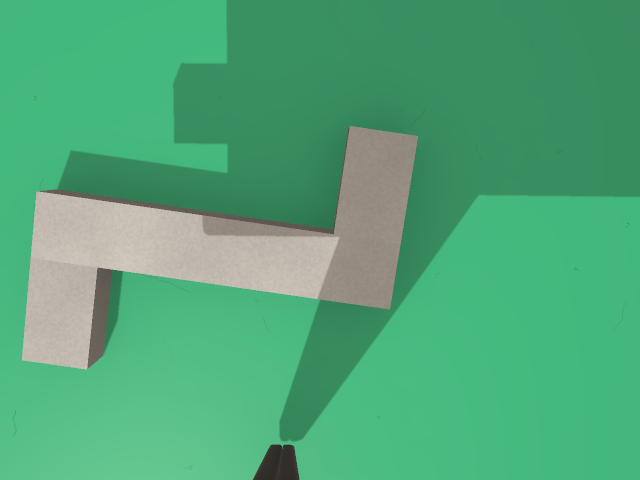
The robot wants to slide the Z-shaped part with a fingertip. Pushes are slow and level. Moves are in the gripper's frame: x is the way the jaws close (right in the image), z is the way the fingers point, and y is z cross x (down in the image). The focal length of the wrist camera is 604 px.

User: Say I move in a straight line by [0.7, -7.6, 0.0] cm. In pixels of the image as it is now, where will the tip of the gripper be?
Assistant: [311, 163]

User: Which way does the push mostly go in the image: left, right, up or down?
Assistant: up

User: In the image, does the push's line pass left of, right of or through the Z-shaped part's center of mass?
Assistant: Right of it

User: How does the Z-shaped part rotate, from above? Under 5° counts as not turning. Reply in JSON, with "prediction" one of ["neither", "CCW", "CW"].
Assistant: {"prediction": "CCW"}
